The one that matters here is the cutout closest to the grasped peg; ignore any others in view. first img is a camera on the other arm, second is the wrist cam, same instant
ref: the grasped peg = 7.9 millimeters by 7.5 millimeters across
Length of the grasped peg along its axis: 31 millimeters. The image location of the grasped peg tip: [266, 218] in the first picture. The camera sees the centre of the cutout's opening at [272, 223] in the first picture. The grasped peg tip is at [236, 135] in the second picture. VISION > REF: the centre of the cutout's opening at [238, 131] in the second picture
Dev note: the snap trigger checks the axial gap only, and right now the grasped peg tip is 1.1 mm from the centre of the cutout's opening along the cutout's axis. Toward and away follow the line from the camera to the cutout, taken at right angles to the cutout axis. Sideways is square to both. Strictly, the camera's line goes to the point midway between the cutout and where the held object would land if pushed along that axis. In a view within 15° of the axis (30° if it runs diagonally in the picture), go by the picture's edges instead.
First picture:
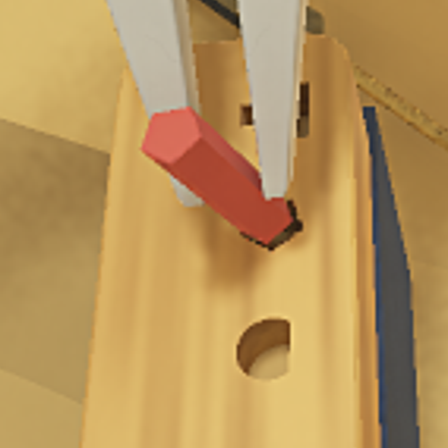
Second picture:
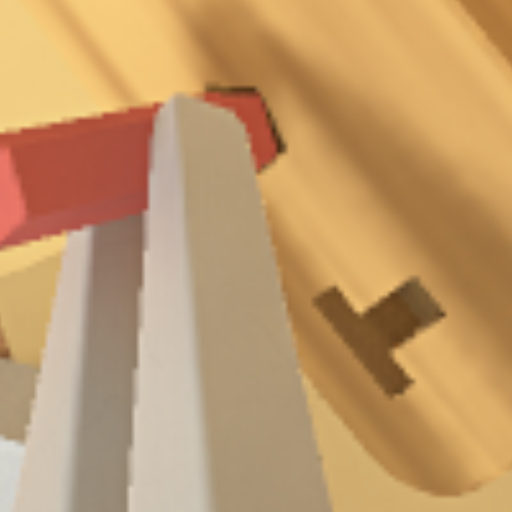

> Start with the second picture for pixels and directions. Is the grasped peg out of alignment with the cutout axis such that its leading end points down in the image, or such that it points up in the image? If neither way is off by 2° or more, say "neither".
Down
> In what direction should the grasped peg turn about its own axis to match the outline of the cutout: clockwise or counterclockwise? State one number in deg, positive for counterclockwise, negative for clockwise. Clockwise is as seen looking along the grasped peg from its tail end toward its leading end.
0
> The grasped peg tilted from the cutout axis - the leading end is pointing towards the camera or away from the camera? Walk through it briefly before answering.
Leading end at [236, 135]
20 mm back along its center line: [80, 172]
If it were straight, that would be at [73, 233]
The difference has a component of 32.4 px towards the camera
At about 9.24 px/mm, that's 32.4 / 9.24 = 3.5 mm
Its tail end leans asin(3.5 / 20) = 10° that way, so its leading end points away from the camera
Final answer: Away
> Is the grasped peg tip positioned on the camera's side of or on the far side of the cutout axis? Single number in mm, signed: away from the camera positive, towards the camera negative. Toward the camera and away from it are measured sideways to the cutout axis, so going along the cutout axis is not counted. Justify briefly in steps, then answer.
The second picture: leading end at [236, 135], cutout at [238, 131]
The first picture: leading end at [266, 218], cutout at [272, 223]
Let g be the gap along the axis, d the offset away from the second picture's camera, and s the offset downward in the second picture
s ≈ 0.2 mm
In the second picture it looks 0.3 mm out along the axis: 0.68 g + 0.73 d = 0.3
In the first picture it looks 1.0 mm out along the axis: 0.54 g - 0.35 d + 0.77 s = 1.0
Solving: g = 1.1 mm, d = -0.7 mm
Final answer: -0.7
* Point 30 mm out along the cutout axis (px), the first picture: [227, 103]
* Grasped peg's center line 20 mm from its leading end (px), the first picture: [207, 166]
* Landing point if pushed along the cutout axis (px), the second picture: [244, 130]
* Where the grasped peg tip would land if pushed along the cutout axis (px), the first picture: [268, 221]
